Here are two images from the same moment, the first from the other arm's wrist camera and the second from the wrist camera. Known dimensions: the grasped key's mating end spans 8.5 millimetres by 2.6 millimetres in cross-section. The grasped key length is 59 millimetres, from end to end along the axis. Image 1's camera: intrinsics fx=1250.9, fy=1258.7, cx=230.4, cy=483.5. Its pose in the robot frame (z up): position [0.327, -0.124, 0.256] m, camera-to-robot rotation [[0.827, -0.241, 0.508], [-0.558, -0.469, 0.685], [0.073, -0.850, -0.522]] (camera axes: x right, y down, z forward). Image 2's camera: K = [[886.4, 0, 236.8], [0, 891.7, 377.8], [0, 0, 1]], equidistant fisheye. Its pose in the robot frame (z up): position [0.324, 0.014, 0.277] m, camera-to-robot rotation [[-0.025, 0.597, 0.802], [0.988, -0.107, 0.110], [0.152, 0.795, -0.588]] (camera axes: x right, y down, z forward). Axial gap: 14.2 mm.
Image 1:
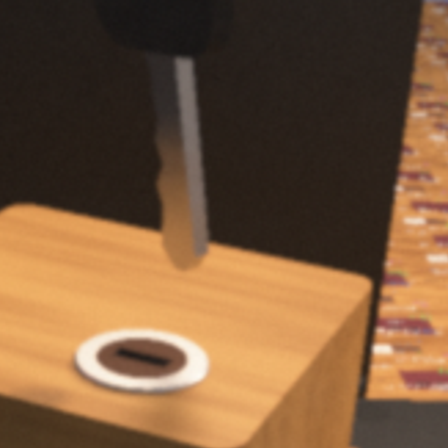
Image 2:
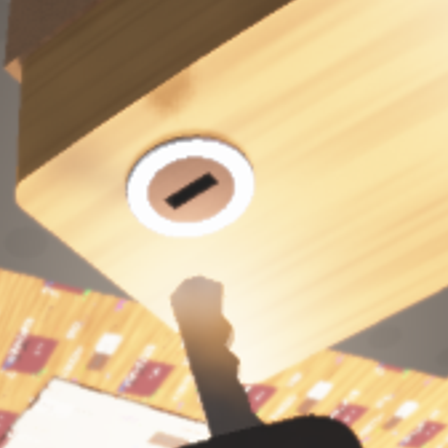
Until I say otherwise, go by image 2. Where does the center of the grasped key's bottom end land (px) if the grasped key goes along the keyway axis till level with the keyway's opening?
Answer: (183,220)

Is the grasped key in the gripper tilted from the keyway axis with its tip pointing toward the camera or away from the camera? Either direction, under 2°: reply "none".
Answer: away

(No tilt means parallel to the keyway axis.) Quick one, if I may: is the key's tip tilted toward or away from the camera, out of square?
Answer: Away

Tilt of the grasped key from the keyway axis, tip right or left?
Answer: left

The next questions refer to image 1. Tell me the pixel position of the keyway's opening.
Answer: (142,357)

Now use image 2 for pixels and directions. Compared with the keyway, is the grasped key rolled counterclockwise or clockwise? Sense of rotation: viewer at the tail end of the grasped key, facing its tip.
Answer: clockwise

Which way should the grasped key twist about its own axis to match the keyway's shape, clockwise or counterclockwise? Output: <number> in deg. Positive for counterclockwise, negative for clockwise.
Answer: 29

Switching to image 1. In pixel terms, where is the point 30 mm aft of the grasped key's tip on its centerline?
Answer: (165,61)

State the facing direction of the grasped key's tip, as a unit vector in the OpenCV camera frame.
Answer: [0.08, 0.85, 0.51]

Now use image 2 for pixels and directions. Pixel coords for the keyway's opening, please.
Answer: (191,190)

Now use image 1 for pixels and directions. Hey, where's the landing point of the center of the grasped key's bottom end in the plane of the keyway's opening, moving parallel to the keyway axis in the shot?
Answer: (181,353)

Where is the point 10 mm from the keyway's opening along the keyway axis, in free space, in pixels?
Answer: (144,297)

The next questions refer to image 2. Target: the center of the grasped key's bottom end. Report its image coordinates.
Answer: (193,283)

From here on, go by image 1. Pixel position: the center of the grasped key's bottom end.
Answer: (186,267)

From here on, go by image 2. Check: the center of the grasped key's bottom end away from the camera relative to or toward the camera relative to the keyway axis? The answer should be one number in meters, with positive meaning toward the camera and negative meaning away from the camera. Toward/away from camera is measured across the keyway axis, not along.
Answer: -0.0061

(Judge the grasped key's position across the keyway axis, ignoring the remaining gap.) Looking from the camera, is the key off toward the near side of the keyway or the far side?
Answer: Far side

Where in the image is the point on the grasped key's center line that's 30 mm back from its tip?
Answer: (241,429)

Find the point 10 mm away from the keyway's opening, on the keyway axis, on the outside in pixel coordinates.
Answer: (198,234)
